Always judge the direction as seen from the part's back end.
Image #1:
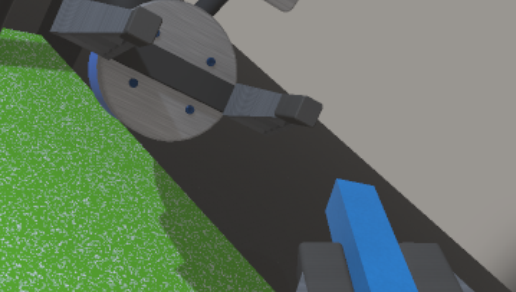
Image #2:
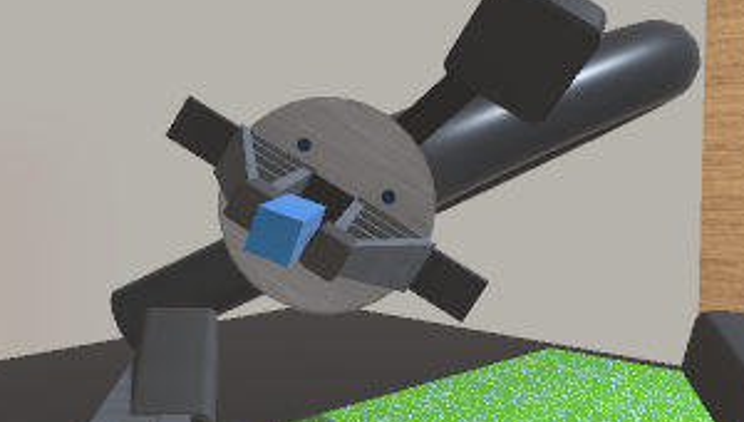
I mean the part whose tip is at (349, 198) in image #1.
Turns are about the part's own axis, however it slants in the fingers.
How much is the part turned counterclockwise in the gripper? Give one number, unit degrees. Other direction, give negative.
-12
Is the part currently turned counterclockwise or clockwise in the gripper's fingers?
Clockwise
